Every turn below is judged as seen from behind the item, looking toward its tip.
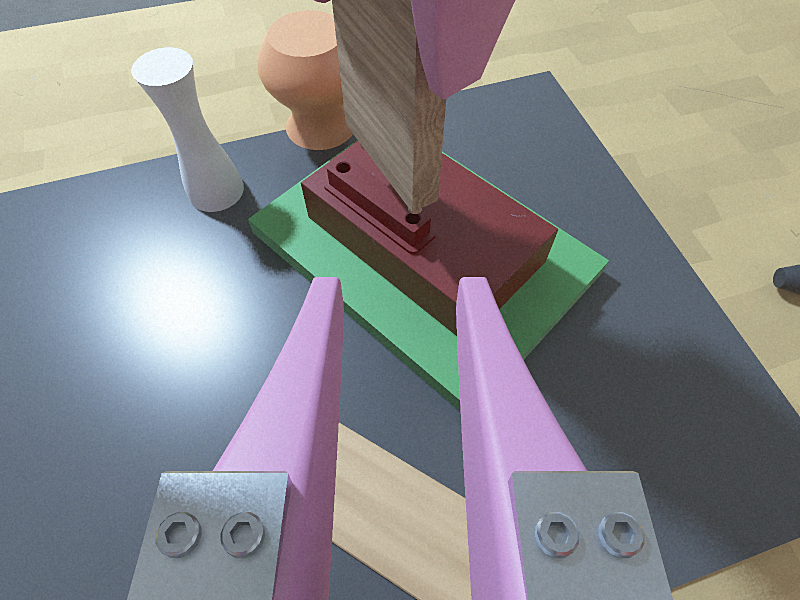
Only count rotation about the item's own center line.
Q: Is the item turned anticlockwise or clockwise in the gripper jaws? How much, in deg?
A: 10 deg clockwise
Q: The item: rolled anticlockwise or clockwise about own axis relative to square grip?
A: clockwise
